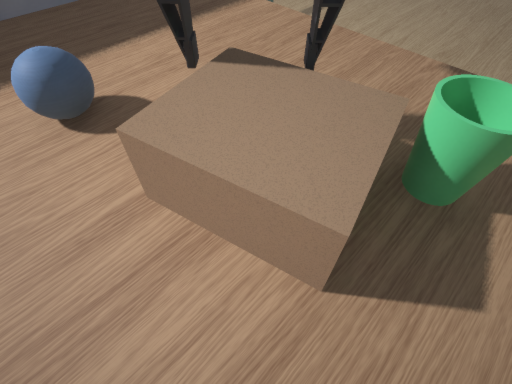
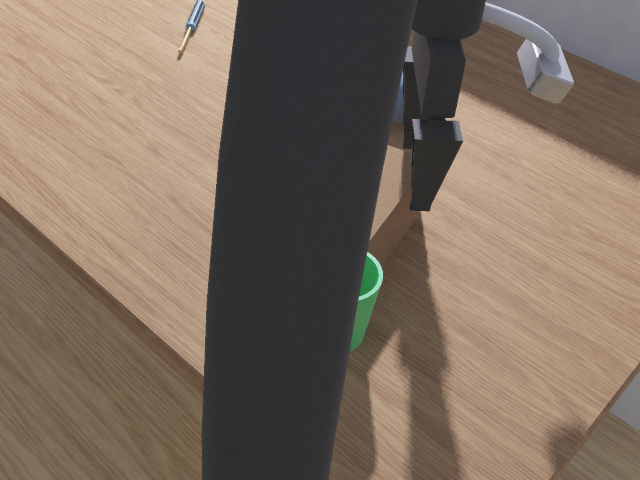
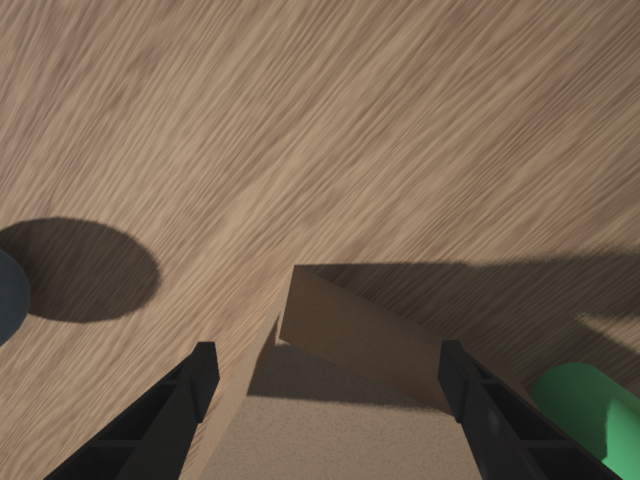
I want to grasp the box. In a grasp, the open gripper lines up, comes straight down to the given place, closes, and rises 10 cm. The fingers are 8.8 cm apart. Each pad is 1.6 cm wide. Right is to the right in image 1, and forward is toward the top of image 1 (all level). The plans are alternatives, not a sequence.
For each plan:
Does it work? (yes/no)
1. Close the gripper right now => no
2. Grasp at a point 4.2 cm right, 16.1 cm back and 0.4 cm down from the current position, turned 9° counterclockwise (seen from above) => no
